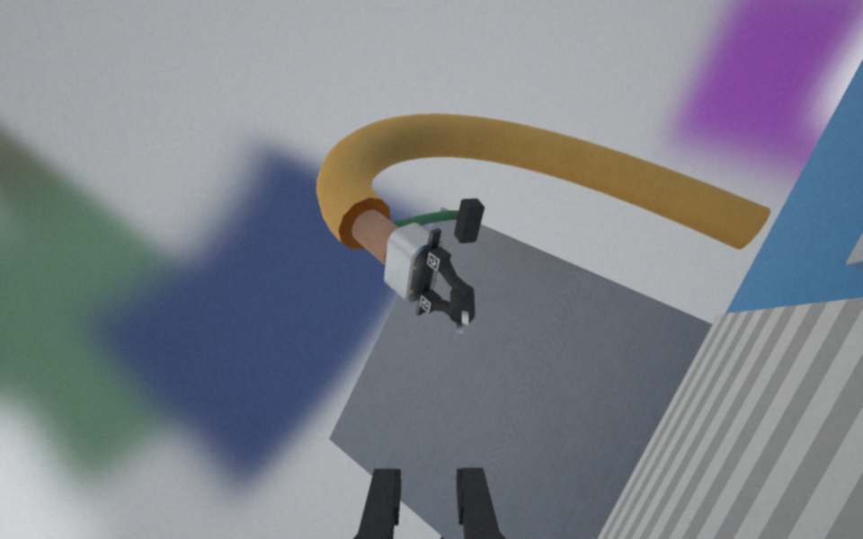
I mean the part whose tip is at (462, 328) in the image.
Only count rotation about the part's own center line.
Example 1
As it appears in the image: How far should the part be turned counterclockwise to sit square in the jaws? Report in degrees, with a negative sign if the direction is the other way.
13
